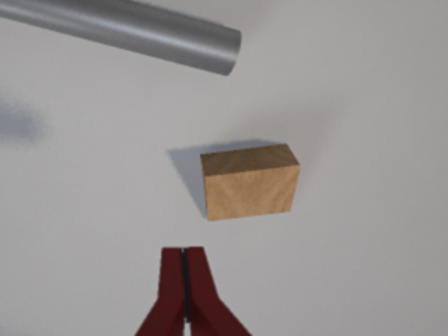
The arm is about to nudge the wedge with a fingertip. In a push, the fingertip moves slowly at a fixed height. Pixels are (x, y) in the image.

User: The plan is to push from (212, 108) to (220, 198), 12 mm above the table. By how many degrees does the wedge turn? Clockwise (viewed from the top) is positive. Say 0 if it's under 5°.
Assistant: -48

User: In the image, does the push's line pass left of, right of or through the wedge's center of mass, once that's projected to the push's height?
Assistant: Left of it

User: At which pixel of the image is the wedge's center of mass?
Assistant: (248, 181)

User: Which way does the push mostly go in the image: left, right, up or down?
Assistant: down
